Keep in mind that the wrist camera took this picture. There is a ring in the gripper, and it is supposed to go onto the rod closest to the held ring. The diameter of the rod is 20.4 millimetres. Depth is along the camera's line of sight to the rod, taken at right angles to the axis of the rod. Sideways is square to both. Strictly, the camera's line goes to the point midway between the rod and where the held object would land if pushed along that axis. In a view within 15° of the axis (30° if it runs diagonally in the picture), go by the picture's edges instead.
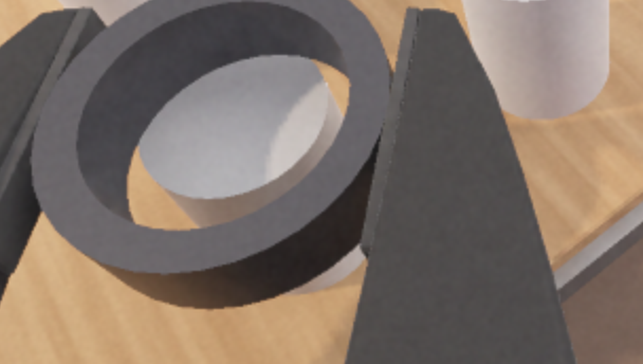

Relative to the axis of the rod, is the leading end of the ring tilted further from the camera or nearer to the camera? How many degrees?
Further, 2°
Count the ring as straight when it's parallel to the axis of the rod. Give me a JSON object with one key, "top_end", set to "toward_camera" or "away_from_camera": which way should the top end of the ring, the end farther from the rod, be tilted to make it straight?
{"top_end": "away_from_camera"}
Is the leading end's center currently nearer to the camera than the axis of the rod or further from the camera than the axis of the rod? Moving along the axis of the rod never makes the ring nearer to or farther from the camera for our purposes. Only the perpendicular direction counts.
Nearer
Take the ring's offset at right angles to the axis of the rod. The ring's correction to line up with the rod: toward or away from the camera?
Away
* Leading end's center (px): (253, 154)
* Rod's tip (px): (234, 115)
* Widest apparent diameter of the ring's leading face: 342 px
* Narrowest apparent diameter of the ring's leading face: 258 px
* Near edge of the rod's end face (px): (277, 177)
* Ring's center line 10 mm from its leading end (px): (216, 105)
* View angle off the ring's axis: 35°
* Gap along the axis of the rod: 2 mm
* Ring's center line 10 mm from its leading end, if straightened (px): (217, 102)
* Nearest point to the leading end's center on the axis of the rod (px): (227, 104)
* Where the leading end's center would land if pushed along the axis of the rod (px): (260, 164)
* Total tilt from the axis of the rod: 2°
